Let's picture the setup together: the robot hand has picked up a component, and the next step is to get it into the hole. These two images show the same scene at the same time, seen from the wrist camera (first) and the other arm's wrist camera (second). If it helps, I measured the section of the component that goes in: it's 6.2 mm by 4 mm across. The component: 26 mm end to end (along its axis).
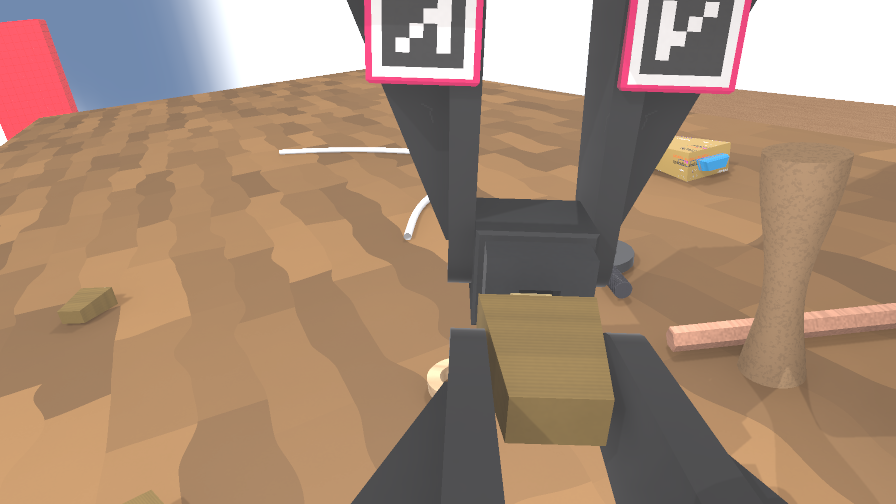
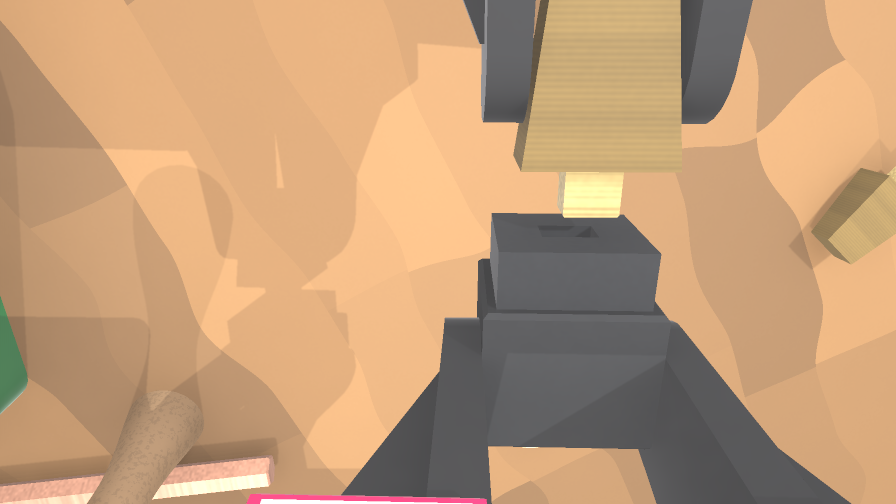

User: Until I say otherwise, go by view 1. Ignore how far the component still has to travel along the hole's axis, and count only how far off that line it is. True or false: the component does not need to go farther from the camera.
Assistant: False
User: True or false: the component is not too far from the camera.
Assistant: True
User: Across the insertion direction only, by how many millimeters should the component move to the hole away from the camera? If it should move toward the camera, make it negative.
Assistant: +1.5 mm
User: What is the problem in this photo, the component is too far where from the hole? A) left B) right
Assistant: A
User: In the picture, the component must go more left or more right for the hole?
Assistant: More right
